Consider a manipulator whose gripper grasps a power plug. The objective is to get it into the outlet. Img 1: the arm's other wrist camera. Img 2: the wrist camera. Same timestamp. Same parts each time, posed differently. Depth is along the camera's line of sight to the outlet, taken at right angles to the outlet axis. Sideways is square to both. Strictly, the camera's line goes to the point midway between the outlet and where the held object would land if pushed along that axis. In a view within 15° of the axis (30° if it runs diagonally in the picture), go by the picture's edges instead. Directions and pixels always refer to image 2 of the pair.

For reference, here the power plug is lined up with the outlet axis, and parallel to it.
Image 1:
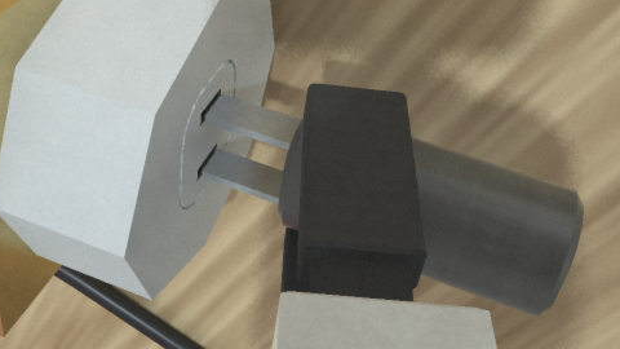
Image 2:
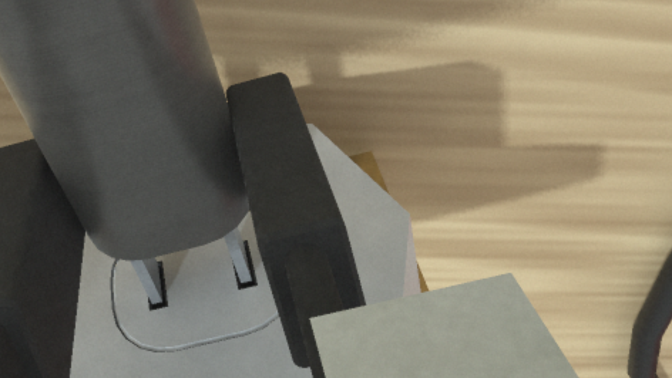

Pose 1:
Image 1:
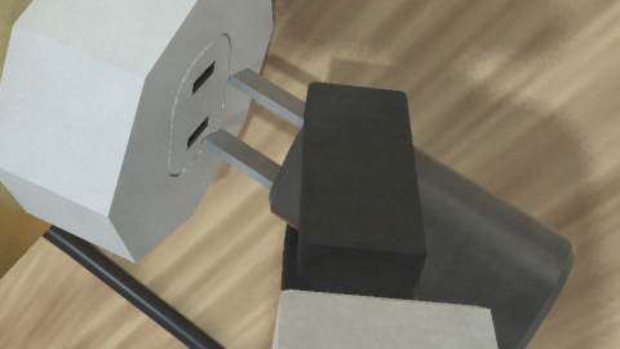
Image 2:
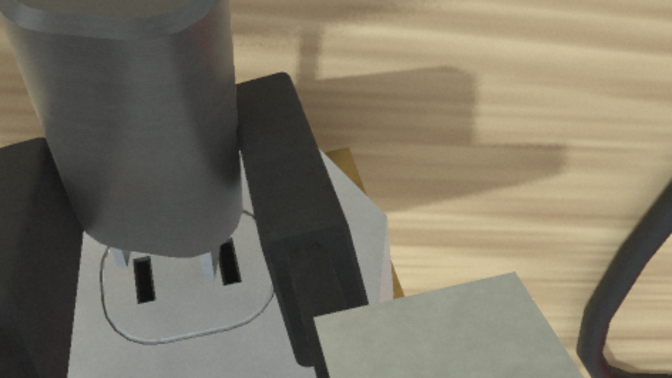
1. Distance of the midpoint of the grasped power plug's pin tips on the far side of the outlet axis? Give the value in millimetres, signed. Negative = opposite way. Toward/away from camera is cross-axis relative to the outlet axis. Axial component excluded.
1

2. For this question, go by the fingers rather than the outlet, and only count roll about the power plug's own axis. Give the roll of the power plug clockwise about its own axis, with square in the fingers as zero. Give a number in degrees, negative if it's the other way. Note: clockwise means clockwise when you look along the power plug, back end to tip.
20

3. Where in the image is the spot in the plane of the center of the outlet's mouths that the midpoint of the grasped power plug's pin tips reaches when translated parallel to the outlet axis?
[175, 269]

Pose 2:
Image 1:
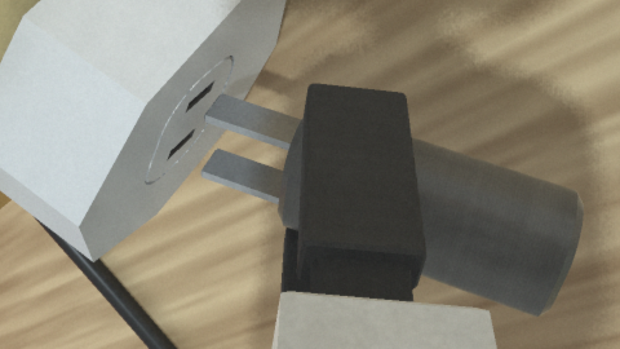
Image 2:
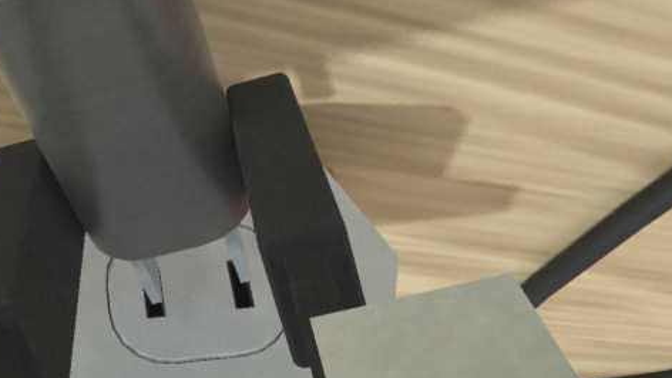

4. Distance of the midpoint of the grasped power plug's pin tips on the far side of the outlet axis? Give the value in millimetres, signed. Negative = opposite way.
0

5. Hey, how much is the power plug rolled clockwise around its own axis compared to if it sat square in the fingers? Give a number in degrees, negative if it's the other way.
0

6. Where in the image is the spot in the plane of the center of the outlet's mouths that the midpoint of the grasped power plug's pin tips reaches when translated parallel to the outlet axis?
[197, 287]

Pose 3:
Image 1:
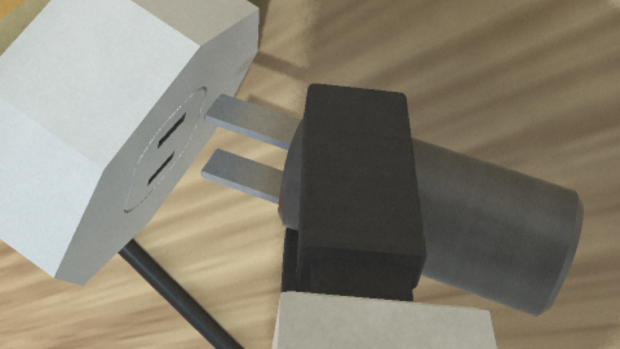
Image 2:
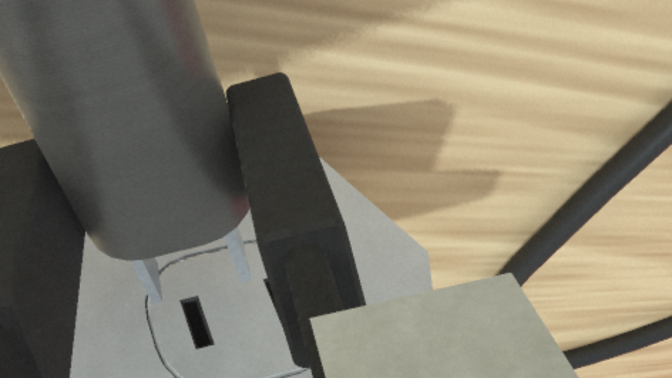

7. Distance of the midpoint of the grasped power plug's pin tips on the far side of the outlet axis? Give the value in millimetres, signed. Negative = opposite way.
2

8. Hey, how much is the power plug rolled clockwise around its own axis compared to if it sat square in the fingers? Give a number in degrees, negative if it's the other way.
0

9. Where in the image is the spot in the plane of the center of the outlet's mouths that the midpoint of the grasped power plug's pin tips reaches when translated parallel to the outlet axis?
[197, 291]

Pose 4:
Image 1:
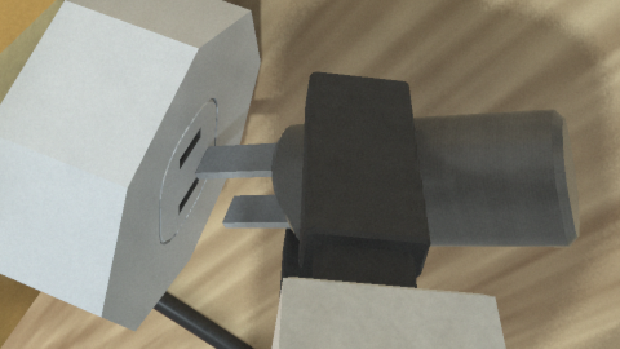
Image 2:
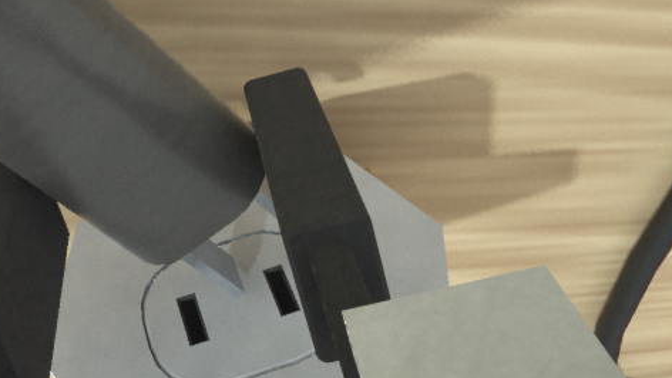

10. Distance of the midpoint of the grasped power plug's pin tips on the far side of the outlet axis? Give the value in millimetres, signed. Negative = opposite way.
4

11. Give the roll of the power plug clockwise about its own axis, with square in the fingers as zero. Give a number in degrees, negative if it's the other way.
-6

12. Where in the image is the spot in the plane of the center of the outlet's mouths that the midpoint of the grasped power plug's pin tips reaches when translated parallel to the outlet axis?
[276, 268]

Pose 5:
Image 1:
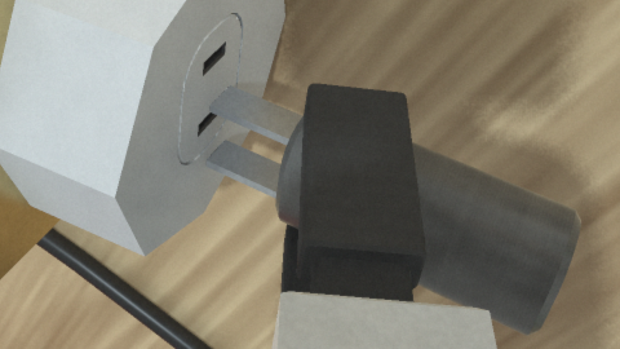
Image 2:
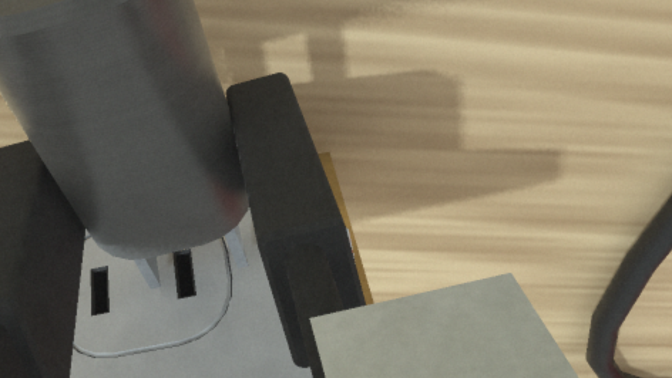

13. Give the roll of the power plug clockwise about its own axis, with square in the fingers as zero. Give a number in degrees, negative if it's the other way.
0

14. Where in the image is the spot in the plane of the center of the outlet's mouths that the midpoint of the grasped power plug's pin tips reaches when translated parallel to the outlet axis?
[197, 261]
